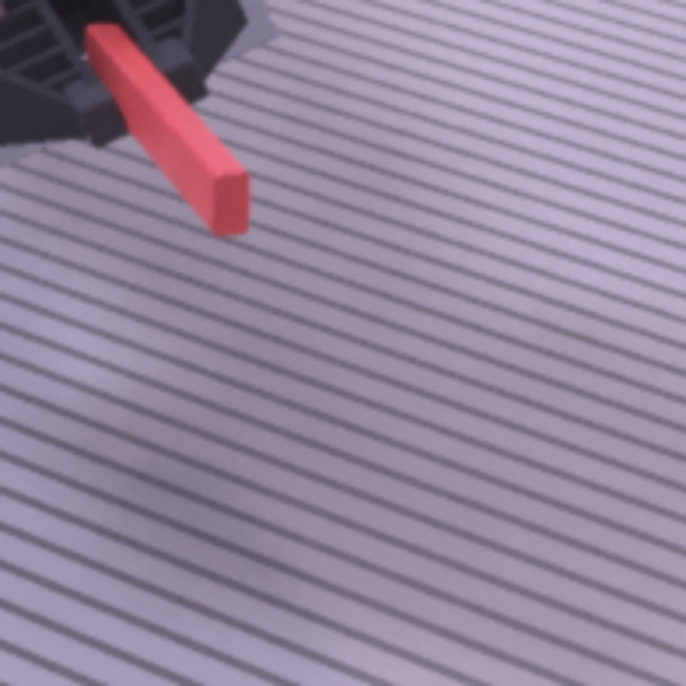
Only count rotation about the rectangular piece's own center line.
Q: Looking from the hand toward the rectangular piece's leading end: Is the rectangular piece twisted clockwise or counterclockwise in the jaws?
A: counterclockwise
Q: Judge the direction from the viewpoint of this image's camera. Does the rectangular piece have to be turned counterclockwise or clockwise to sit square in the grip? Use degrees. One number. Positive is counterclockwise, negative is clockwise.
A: 23
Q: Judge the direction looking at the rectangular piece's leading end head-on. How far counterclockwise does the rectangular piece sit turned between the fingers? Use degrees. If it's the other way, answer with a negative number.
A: -23
